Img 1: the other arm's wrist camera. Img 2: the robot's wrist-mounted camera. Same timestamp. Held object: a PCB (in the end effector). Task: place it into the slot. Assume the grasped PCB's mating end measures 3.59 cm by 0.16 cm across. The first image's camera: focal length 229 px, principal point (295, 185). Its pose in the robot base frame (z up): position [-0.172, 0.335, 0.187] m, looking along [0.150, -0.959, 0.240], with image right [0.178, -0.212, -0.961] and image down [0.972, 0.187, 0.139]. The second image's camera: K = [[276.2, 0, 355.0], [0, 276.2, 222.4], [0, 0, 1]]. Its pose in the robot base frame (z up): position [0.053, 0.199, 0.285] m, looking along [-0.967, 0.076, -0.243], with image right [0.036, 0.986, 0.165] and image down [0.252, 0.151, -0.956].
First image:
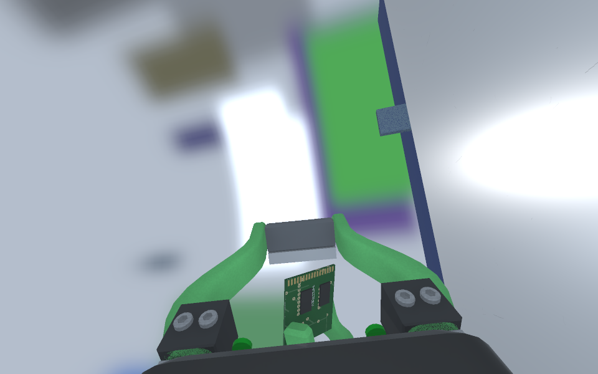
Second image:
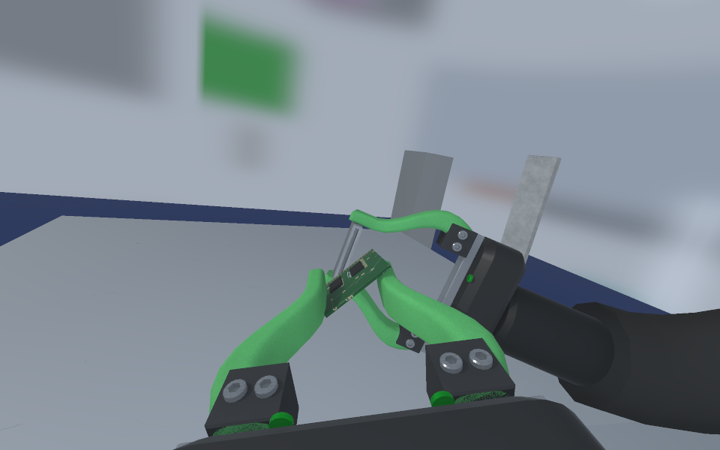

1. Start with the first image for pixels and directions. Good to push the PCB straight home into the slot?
No. Tilt the PCB's back end 7.6 degrees right, pivoting on its leading end. Turn it 32.8 degrees counterclockwise, as seen from its back end. Shift the PCB 4.5 mm left and 3.0 mm to the far side. Then slide it straight in.

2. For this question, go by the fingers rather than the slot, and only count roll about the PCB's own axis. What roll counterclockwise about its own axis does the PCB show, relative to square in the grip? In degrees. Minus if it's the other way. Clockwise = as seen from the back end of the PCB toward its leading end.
30.7
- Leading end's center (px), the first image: (311, 271)
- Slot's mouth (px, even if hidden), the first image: (302, 259)
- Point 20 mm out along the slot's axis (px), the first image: (306, 289)
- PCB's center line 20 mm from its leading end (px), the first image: (310, 302)
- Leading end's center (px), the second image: (349, 267)
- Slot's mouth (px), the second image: (347, 256)
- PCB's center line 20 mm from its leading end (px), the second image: (352, 276)
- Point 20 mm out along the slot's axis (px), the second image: (347, 267)
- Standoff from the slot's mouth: 6.7 mm
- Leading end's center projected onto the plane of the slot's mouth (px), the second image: (348, 264)
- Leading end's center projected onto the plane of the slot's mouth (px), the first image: (310, 260)
